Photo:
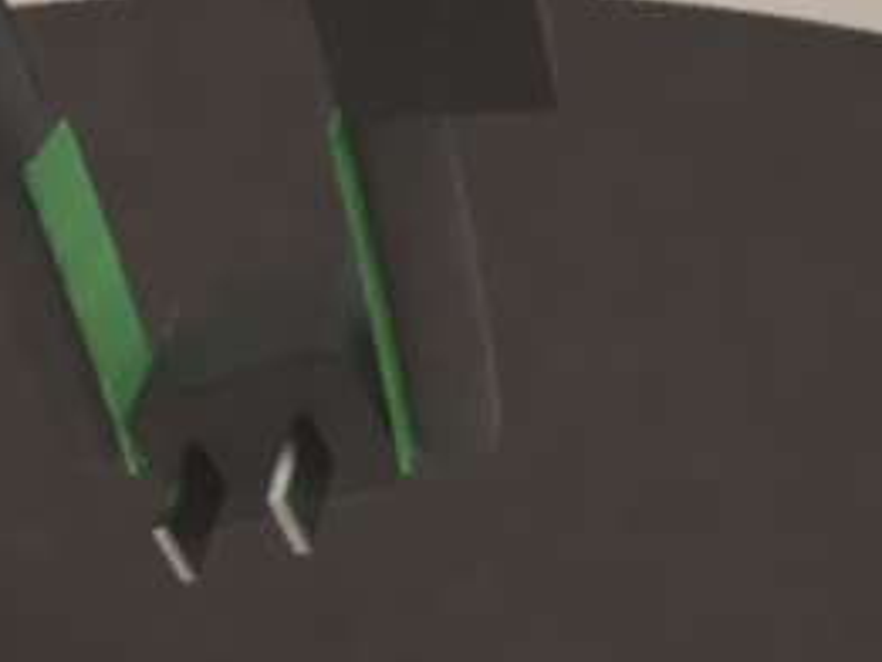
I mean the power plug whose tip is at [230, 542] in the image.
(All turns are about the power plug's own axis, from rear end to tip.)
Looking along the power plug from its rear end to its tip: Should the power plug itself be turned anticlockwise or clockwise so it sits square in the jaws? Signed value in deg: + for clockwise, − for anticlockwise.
-15
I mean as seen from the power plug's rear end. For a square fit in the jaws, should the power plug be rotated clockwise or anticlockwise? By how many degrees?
anticlockwise, 15°
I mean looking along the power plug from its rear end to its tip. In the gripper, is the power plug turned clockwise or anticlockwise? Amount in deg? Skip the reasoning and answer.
clockwise, 15°
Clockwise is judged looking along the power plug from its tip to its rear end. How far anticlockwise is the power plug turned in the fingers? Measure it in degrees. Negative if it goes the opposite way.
15
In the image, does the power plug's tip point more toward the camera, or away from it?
toward
